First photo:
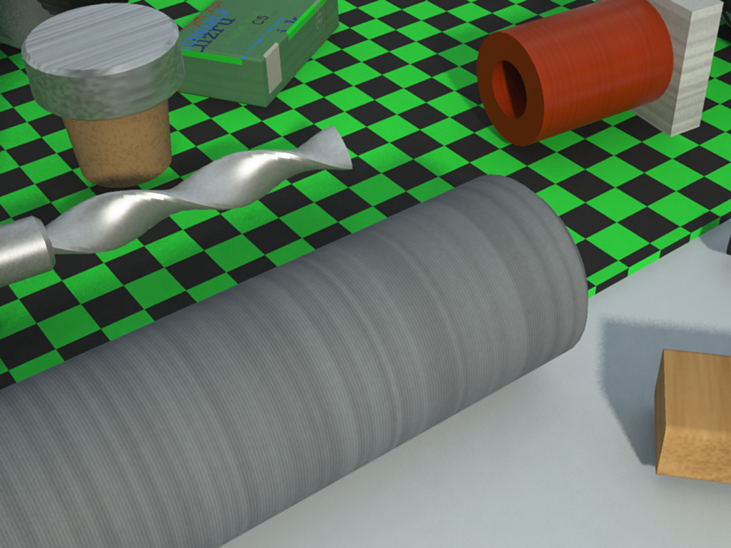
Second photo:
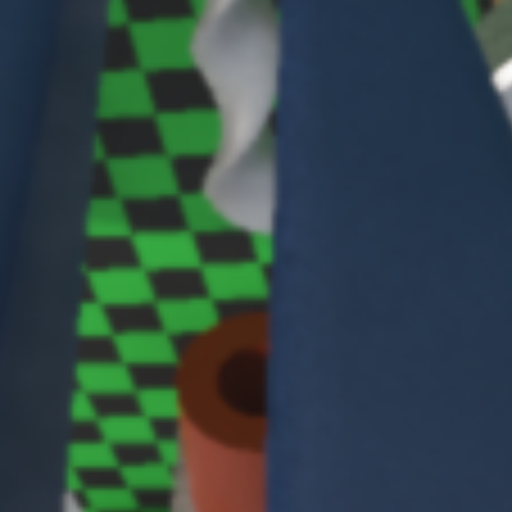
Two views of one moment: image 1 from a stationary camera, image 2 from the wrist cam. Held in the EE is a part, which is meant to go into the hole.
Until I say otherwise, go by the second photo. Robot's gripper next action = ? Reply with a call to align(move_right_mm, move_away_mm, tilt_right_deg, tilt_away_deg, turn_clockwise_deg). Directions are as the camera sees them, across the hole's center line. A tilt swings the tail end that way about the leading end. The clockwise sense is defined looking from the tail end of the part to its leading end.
align(0.5, -0.5, 0, 0, 0)
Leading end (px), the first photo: (341, 147)
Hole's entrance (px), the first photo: (509, 89)
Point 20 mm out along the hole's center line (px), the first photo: (425, 116)
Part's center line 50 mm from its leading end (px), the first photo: (87, 228)
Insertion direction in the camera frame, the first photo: [0.88, -0.33, 0.36]
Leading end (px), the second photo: (246, 212)
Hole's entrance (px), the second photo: (259, 380)
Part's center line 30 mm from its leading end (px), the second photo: (235, 47)
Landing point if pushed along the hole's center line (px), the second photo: (255, 378)
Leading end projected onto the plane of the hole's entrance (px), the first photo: (510, 92)
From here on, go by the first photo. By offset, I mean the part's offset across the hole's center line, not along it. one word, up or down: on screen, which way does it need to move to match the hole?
up
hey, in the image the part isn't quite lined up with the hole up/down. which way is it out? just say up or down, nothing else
down
